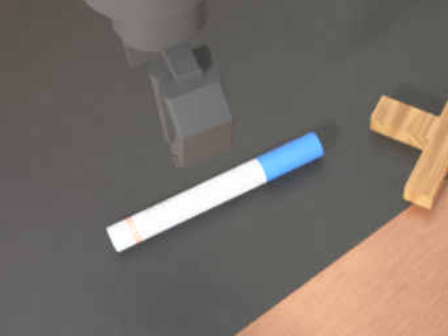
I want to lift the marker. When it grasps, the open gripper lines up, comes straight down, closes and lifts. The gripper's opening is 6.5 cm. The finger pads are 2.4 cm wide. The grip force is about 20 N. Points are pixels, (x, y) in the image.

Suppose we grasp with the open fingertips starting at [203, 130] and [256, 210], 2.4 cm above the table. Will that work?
No.
